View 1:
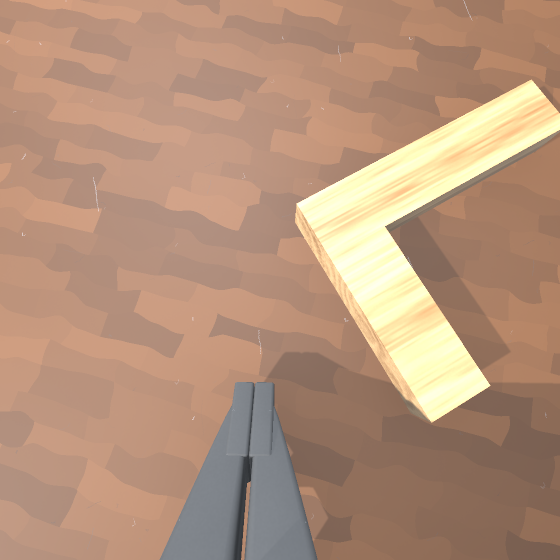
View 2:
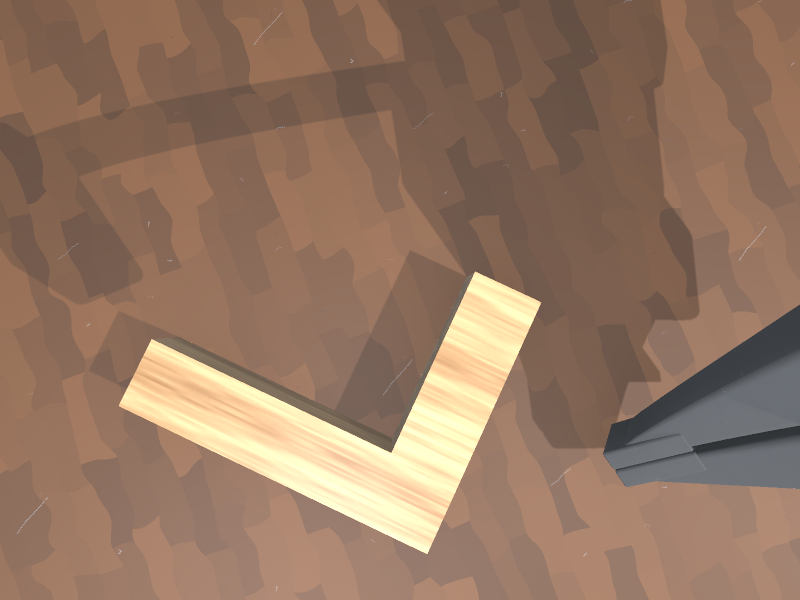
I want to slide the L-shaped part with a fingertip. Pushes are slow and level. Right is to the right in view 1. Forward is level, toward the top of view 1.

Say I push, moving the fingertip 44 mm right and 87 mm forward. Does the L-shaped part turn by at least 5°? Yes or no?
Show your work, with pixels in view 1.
The push goes from (255, 396) to (358, 191).
In view 1, it goes mostly up.
The center of mass is at (416, 226).
The push's line passes left of the center of mass.
Pushing up, left of the center of mass, turns it clockwise.
Answer: Yes

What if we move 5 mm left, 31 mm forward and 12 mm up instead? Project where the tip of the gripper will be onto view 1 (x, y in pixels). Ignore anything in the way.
(241, 313)

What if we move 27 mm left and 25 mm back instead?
(183, 466)
